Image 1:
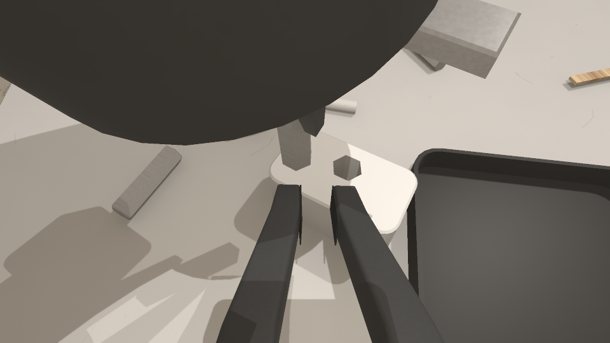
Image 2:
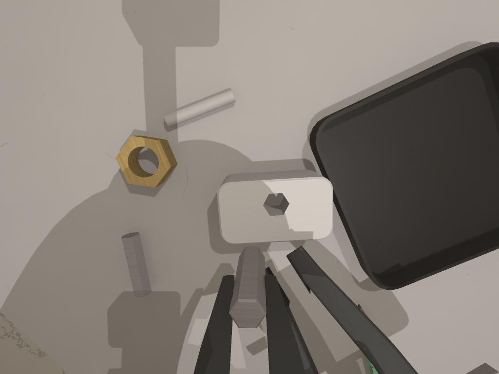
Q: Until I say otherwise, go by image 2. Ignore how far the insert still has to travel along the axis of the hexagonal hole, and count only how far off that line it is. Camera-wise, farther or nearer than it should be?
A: Farther
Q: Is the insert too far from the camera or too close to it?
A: Too far from the camera, by 20.5 mm.
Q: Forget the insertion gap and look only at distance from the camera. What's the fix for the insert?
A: Move it toward the camera.
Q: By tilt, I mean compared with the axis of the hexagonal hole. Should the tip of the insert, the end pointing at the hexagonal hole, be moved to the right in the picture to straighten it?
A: No
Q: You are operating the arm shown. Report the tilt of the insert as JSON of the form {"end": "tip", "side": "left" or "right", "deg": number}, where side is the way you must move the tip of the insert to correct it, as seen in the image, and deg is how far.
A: {"end": "tip", "side": "left", "deg": 2}
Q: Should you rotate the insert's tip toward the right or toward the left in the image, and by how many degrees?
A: Toward the left, 2°
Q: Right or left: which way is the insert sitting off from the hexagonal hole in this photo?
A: left
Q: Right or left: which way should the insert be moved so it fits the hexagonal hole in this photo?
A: right
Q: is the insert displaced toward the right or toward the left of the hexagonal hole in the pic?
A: toward the left
